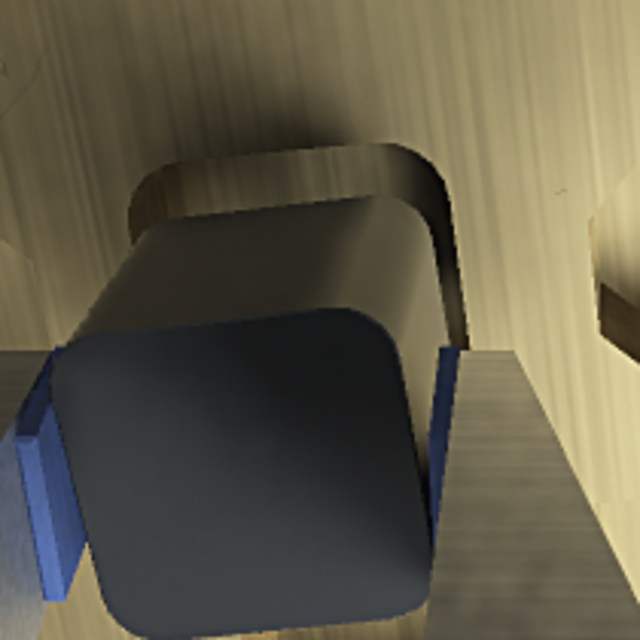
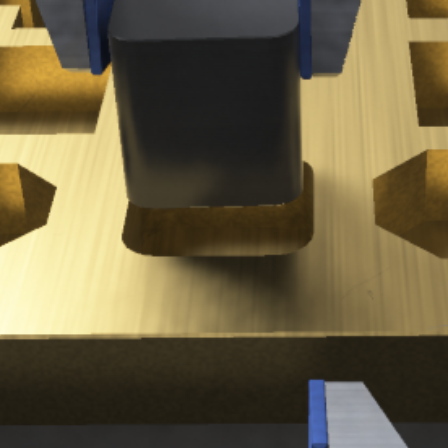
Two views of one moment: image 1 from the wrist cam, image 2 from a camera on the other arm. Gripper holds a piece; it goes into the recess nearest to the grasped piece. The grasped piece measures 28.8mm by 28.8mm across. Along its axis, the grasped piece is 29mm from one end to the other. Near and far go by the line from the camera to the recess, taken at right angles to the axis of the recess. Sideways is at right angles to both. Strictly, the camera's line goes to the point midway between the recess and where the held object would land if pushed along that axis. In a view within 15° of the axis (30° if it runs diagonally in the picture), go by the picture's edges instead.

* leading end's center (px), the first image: (299, 347)
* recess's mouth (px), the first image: (304, 305)
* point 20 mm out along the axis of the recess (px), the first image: (270, 386)
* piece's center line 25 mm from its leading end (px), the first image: (254, 461)
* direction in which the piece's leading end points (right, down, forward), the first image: [0.02, -0.39, 0.92]
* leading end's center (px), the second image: (216, 162)
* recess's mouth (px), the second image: (220, 203)
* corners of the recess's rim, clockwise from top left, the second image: (137, 157), (313, 155), (313, 254), (117, 256)
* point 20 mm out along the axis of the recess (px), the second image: (213, 97)
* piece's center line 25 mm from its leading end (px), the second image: (207, 22)
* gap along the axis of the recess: 7 mm
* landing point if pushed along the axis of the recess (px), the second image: (218, 198)
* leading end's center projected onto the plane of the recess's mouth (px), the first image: (310, 320)
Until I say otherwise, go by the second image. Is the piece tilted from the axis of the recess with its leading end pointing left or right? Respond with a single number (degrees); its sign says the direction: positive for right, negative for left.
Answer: 0
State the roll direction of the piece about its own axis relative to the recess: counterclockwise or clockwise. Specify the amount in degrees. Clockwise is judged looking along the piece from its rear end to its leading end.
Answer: counterclockwise, 1°
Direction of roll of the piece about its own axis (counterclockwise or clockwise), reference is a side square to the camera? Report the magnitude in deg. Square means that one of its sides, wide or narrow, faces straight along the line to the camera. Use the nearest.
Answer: clockwise, 4°
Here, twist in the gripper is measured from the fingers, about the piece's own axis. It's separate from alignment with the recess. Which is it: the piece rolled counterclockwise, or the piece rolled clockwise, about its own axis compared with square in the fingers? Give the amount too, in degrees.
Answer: counterclockwise, 7°
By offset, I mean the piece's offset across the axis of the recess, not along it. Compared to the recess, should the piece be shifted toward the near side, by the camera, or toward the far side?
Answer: Toward the near side, 2 mm.
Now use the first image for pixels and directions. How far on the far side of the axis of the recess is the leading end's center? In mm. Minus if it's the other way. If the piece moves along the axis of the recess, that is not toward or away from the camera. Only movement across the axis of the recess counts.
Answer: 1
